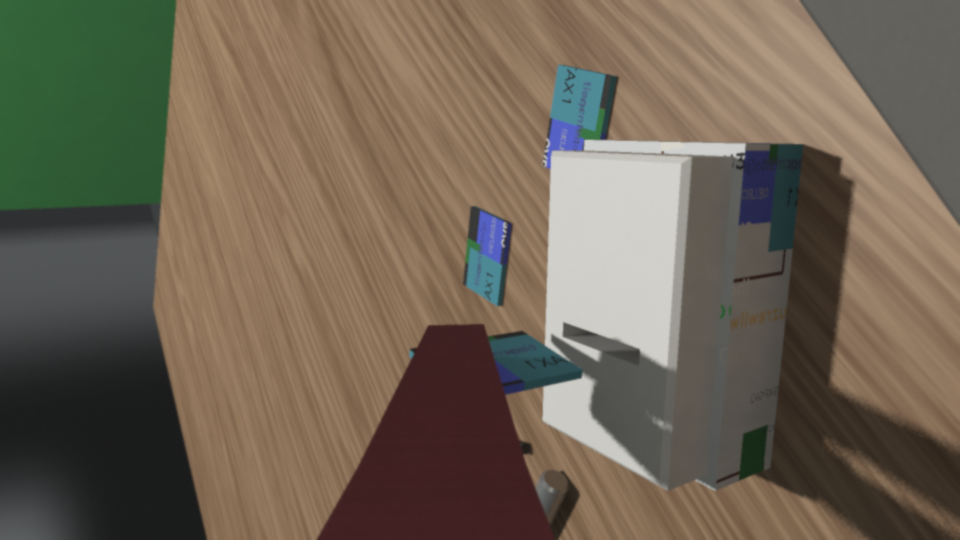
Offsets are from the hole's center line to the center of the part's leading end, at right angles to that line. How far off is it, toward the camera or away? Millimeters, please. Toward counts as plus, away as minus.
-9.2 mm
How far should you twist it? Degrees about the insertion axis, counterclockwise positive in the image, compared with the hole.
+8
